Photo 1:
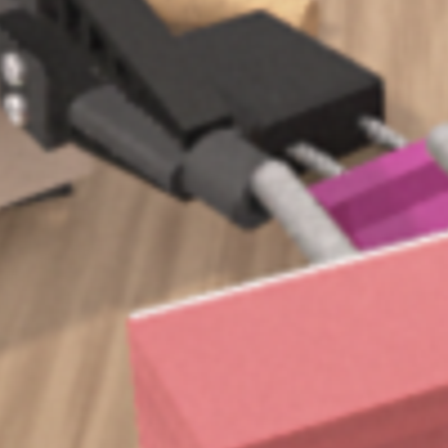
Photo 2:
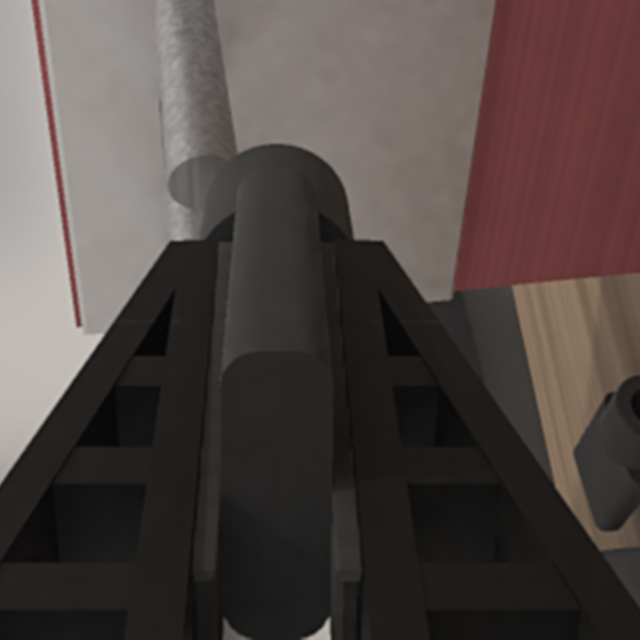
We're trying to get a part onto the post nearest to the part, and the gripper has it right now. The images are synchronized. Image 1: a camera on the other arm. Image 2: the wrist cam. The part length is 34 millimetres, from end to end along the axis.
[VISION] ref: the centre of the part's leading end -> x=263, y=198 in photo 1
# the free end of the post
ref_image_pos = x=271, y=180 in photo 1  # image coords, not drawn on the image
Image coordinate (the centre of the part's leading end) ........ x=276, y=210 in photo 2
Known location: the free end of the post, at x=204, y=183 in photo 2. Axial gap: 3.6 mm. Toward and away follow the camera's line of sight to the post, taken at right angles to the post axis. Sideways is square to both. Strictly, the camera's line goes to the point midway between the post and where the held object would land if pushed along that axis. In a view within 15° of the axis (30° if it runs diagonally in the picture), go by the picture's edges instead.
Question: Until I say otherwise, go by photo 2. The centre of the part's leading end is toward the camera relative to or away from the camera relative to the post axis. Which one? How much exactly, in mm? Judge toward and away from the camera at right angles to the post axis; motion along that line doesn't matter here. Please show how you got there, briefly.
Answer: Photo 2: leading end at x=276, y=210, post at x=204, y=183
Photo 1: leading end at x=263, y=198, post at x=271, y=180
Let g be the gap along the axis, d the offset away from photo 2's camera, and s the offset to the right in photo 2
s ≈ 5.3 mm
In photo 2 it looks 2.8 mm out along the axis: 0.69 g + 0.73 d - 0.03 s = 2.8
In photo 1 it looks -1.5 mm out along the axis: 0.6 g - 0.47 d - 0.64 s = -1.5
Solving: g = 3.6 mm, d = 0.6 mm
Final answer: away, 0.6 mm
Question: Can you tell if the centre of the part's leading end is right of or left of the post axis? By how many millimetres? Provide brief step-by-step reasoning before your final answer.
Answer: Leading end at x=276, y=210, post at x=204, y=183
Gap along the axis ≈ 3.6 mm
Pushed straight on, it lands at x=270, y=178
Its miss has a component of 65.9 px right
Scale that way ≈ 12.5 px/mm
Offset = 65.9 / 12.5 = 5.3 mm
Final answer: right, 5.3 mm
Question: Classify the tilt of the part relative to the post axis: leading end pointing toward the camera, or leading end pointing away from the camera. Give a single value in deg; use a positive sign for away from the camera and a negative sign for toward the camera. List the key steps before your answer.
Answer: If it were straight, the part would be seen about 45° from end-on
It's seen about 23° from end-on
Its back end leans 45 - 23 = 22° toward the camera, so its leading end points away from the camera
Final answer: 22
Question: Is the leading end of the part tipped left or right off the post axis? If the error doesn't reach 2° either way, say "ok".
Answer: right
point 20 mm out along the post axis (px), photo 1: x=221, y=118
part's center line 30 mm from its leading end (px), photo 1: x=129, y=108
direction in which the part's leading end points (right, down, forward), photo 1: [0.77, 0.49, -0.40]
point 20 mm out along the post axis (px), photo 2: x=229, y=395
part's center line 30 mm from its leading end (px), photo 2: x=276, y=446
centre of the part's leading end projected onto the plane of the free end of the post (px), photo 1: x=272, y=210
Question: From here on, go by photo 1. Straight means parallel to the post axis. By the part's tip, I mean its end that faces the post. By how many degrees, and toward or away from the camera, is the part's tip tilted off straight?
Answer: 18 degrees, away from the camera.
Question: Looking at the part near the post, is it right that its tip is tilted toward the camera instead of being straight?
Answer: No
